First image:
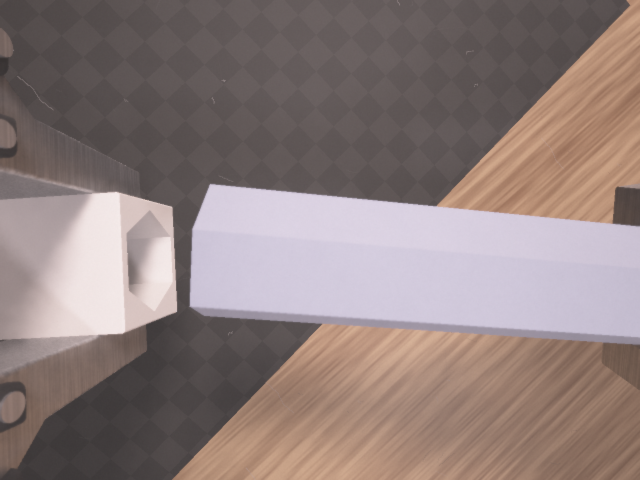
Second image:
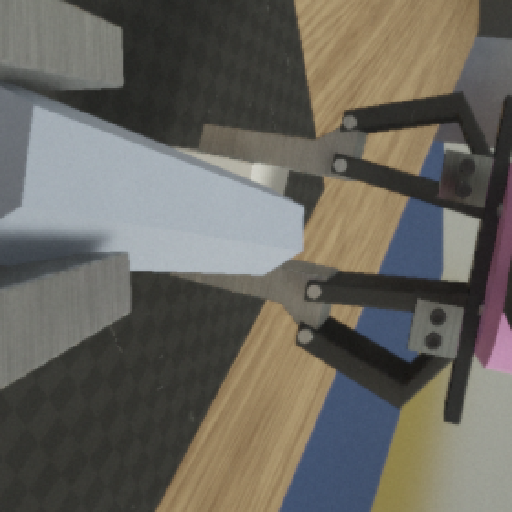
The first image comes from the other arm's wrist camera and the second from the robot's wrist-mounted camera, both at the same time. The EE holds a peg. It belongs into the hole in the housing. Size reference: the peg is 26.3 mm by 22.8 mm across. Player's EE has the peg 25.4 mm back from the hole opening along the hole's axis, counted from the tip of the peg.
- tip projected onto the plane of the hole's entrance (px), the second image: (285, 223)
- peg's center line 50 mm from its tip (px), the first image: (454, 272)

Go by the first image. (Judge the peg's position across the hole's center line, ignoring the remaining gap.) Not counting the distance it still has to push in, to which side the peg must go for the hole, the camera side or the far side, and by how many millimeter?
To the far side, 29.1 mm.

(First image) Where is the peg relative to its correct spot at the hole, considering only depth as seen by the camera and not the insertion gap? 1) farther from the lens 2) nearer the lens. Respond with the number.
2
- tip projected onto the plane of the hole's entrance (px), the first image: (78, 259)
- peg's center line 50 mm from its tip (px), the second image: (185, 212)
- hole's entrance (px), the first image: (152, 260)
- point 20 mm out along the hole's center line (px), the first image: (224, 256)
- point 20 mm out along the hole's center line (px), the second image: (177, 206)

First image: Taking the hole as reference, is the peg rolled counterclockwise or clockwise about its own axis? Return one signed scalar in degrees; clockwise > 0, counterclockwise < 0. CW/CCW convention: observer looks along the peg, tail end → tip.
-13

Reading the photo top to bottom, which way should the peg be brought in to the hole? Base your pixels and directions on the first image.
Toward the bottom

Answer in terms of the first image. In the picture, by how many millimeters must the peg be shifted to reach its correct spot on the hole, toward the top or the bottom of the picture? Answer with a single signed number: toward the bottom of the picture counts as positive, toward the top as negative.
+1.1 mm
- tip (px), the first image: (207, 252)
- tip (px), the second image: (265, 230)

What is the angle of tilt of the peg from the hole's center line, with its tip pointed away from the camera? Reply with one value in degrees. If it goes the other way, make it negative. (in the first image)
-7
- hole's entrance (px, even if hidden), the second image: (200, 203)

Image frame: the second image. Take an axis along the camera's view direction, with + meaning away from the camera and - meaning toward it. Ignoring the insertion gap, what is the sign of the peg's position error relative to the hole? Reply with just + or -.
-
